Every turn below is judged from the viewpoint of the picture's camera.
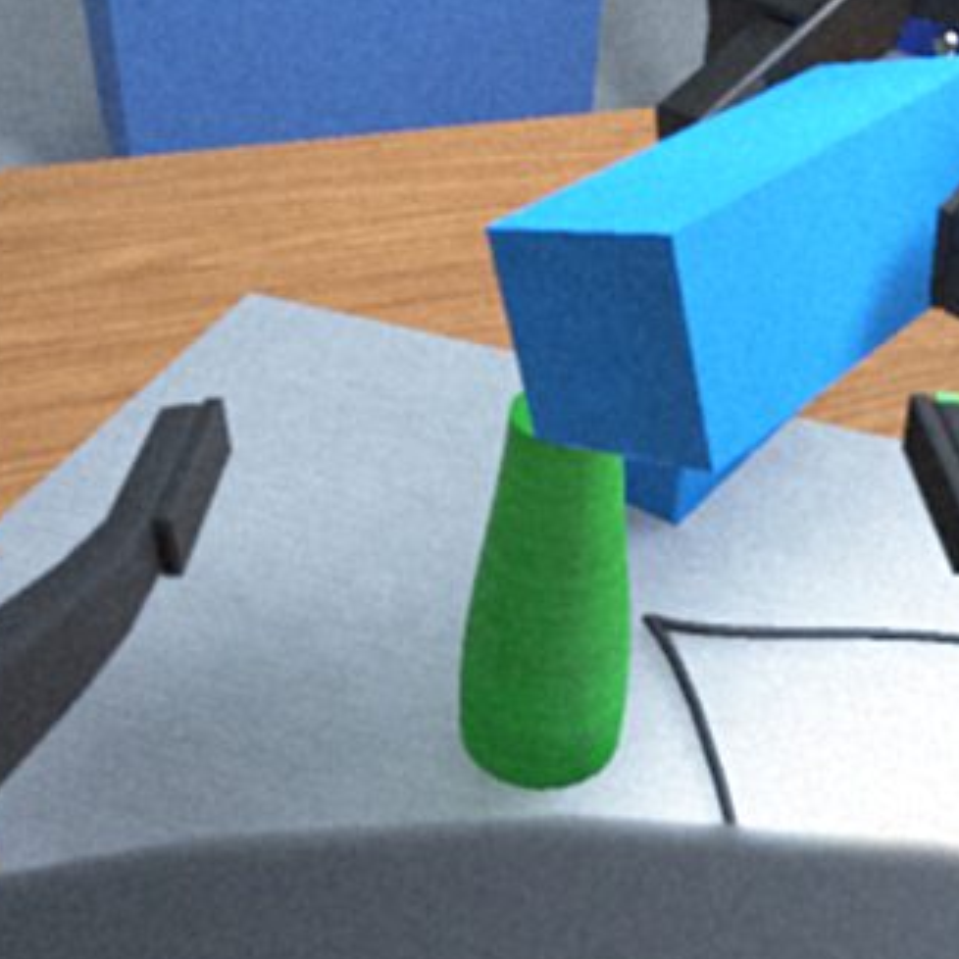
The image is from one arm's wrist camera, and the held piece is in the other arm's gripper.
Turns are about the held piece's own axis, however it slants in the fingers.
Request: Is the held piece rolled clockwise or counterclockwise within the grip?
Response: Counterclockwise
